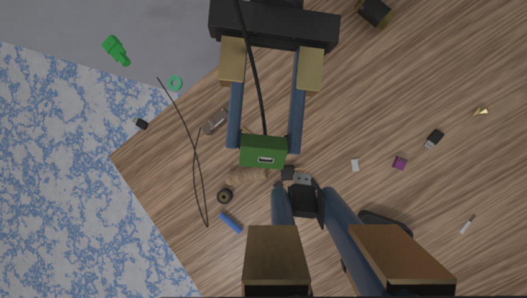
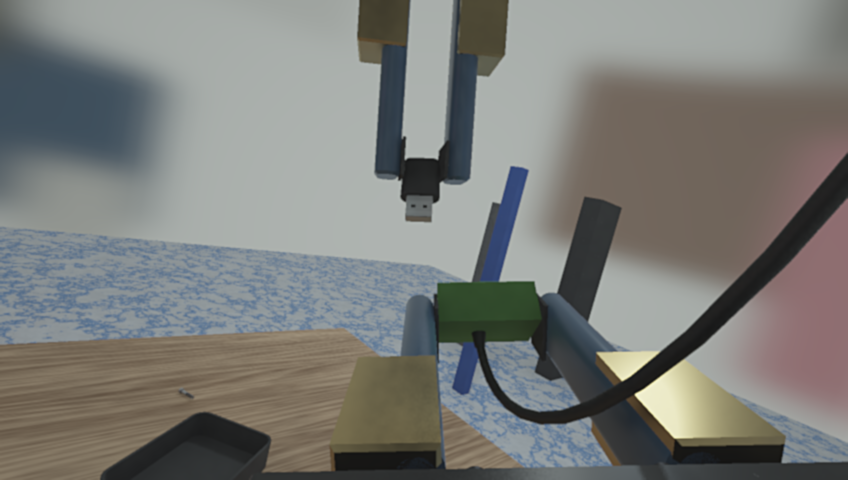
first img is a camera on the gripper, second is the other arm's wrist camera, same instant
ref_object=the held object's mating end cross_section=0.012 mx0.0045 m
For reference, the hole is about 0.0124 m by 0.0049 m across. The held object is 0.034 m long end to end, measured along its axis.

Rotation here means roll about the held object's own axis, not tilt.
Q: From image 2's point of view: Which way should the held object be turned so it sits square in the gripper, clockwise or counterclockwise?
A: Clockwise
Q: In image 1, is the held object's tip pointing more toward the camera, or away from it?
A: Away
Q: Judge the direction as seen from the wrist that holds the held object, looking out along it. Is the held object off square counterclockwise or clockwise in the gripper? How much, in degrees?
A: Clockwise, 8°
